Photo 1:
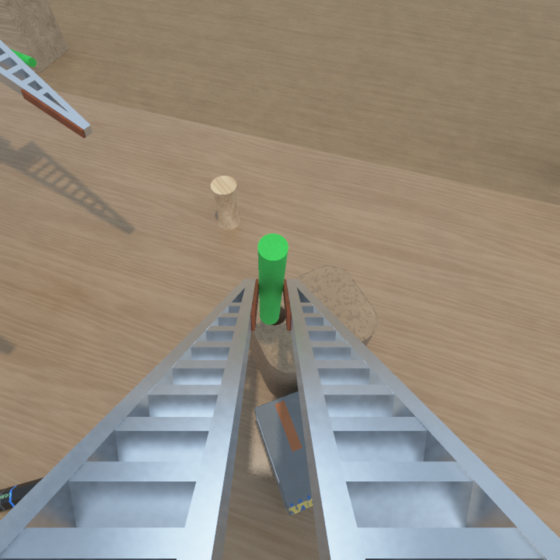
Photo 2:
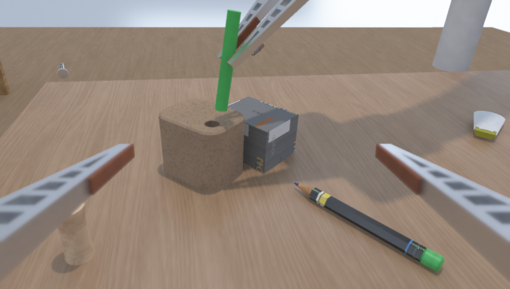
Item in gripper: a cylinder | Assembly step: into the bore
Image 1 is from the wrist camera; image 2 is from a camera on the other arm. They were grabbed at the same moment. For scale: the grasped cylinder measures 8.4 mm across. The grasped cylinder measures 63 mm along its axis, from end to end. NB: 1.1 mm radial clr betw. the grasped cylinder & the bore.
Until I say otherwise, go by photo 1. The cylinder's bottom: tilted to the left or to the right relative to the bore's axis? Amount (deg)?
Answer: left, 1°

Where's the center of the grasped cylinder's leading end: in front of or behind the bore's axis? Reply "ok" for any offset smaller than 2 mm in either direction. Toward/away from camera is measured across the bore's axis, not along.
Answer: in front

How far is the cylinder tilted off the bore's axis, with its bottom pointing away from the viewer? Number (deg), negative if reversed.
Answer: 9

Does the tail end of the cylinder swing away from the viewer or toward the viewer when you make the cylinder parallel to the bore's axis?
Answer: away
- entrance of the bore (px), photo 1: (274,314)
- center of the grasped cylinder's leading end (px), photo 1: (269,315)
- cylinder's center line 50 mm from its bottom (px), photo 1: (272,266)
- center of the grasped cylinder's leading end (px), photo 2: (221,109)
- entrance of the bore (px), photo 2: (212,123)
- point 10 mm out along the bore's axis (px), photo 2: (212,110)
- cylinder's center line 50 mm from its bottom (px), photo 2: (231,33)
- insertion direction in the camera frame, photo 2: [-0.04, 0.87, 0.50]
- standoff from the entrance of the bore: 10.5 mm
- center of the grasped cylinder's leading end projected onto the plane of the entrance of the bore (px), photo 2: (221,123)
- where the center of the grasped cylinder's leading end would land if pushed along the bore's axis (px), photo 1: (269,325)
